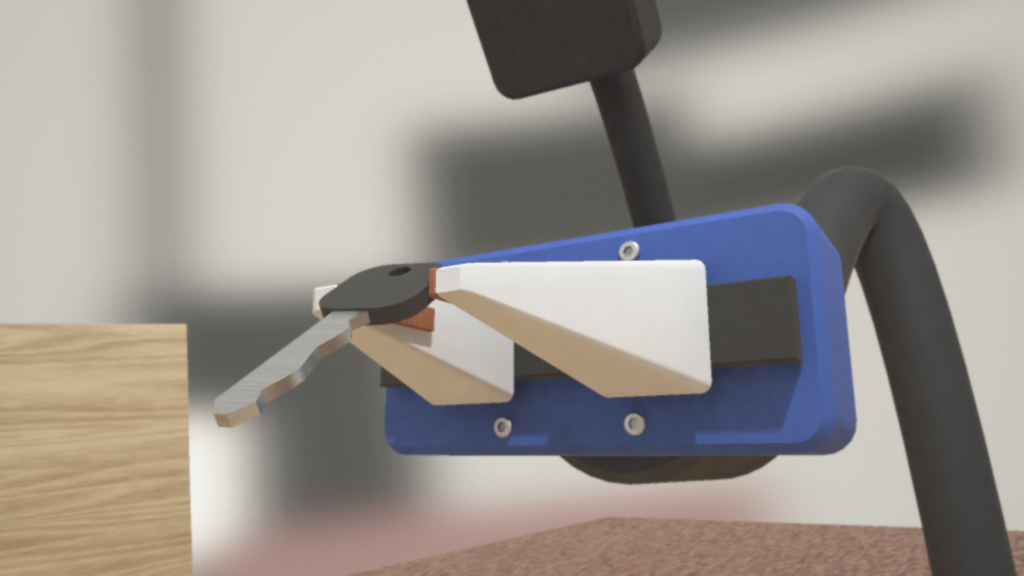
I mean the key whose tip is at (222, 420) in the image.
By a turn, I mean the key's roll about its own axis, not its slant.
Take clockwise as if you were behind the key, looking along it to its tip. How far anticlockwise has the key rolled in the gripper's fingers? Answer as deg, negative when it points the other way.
7

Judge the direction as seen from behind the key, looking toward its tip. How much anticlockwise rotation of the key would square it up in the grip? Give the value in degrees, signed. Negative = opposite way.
-7
